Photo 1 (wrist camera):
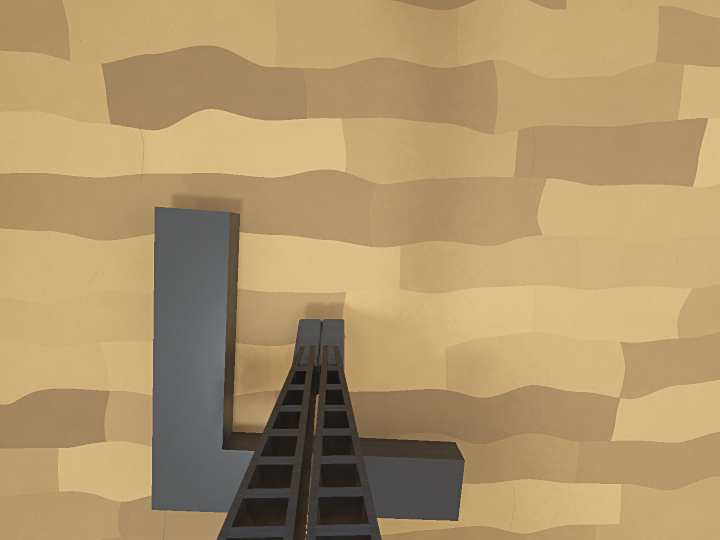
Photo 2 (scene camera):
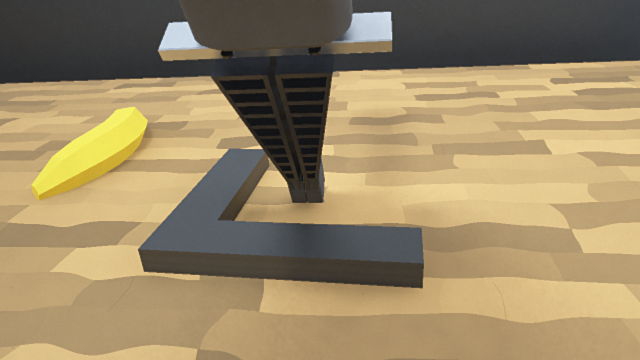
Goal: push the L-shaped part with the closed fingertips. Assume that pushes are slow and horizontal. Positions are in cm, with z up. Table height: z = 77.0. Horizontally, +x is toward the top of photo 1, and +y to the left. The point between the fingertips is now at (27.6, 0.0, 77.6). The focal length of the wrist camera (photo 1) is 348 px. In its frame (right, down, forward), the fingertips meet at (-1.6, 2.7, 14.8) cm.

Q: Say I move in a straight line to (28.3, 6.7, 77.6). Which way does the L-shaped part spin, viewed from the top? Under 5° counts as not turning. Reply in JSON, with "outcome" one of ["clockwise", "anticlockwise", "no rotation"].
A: {"outcome": "anticlockwise"}

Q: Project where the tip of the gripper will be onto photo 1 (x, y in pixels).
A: (160, 318)

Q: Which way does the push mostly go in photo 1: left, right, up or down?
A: left

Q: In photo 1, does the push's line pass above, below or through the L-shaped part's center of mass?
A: Above it
